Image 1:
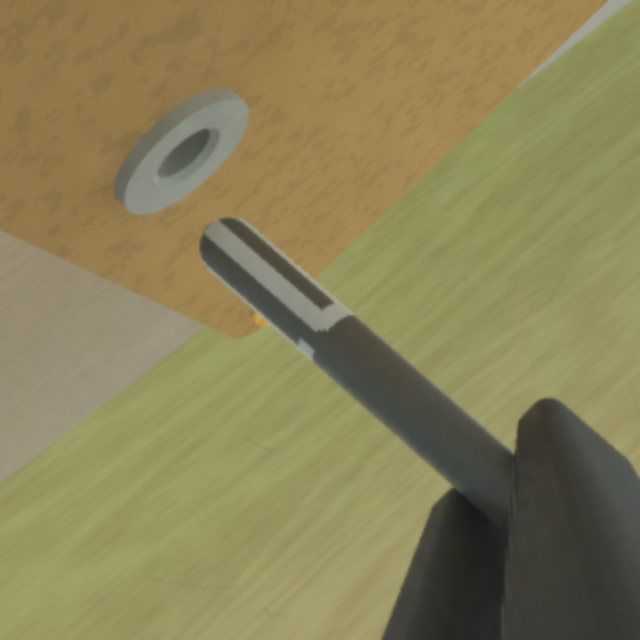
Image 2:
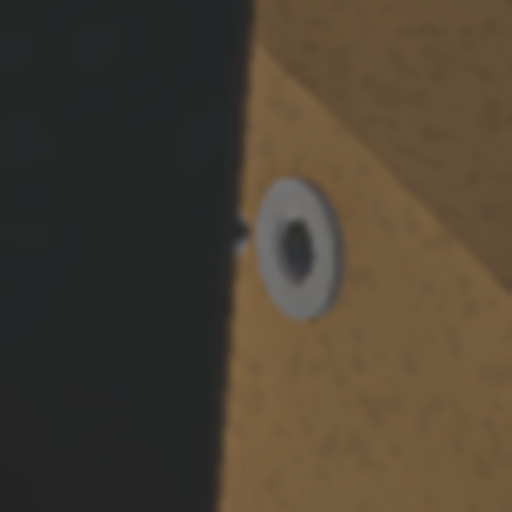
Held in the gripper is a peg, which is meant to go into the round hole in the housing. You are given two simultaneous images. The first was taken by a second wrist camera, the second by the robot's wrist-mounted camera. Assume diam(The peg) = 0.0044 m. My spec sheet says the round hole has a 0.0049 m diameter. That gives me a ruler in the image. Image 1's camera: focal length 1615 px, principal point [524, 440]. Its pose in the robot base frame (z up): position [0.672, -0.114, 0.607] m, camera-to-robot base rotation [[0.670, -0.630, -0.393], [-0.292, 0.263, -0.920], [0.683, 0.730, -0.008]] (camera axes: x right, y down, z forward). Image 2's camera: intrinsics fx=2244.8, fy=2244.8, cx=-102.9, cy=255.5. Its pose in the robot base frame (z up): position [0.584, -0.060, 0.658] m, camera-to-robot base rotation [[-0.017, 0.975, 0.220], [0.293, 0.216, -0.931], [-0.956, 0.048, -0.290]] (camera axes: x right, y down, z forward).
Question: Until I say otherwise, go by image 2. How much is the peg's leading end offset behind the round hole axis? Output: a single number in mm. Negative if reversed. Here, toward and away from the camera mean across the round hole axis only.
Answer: -0.9
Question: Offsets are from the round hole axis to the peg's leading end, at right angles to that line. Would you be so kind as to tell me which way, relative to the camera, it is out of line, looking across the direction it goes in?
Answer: Toward the camera
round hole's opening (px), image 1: [187, 158]
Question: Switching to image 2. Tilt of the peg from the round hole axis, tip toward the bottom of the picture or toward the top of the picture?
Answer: up
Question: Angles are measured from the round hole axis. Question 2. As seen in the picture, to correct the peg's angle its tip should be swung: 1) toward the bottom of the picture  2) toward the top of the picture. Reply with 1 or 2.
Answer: 1
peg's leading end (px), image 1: [209, 229]
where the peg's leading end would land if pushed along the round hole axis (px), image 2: [296, 220]
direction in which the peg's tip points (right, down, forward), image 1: [-0.73, -0.63, 0.24]
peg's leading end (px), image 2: [244, 226]
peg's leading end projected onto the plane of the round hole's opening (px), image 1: [166, 182]
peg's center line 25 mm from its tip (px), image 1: [461, 450]
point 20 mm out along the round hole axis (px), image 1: [372, 358]
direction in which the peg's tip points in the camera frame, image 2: [0.88, -0.27, 0.40]
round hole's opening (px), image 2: [293, 249]
